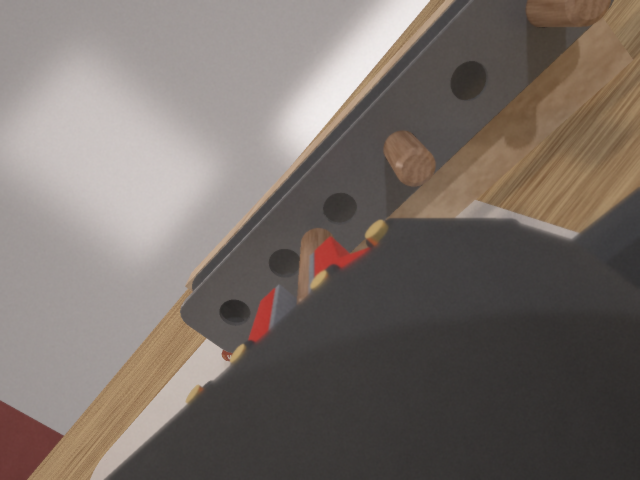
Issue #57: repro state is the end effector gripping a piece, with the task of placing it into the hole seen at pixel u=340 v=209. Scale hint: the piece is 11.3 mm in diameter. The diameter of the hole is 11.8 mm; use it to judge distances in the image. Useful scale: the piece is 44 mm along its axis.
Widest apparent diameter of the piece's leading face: 25 px
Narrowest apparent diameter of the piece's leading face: 23 px
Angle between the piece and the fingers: 0 degrees
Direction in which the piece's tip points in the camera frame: [-0.01, -0.39, 0.92]
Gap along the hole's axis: 1.03 cm
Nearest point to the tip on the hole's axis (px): [341, 220]
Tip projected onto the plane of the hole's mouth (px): [317, 230]
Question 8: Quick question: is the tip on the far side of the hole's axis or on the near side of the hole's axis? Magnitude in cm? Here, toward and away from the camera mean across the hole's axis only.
0.70 cm to the far side
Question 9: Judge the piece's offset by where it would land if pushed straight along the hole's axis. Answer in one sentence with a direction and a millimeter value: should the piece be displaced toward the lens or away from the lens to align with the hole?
It should be displaced 7.0 mm toward the lens.
